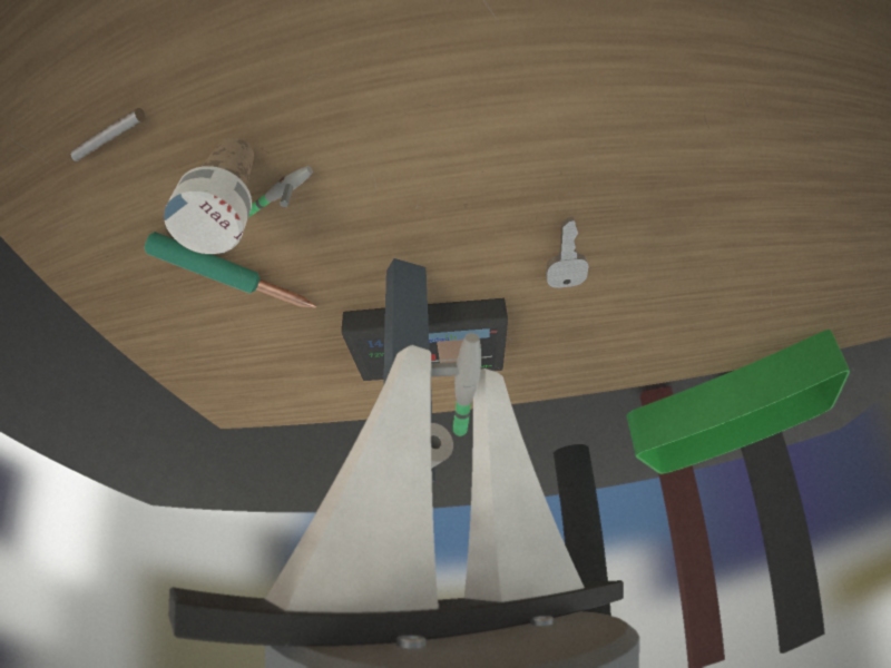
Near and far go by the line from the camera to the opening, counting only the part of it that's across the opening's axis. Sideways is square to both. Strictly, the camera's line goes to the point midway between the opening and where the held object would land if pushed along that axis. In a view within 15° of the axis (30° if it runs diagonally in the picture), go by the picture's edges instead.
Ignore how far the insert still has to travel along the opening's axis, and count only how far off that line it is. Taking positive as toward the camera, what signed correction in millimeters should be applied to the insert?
-1 mm
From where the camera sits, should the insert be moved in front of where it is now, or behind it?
behind
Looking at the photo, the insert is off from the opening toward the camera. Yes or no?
Yes
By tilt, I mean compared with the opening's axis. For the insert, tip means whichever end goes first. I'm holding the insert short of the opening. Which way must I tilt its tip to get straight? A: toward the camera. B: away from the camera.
A
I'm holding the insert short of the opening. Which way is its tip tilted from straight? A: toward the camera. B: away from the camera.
B
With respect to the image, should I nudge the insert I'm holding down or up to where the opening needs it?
up
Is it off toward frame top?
No
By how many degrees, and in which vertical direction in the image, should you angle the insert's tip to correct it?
26° up
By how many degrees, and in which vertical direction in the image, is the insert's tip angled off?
26° down
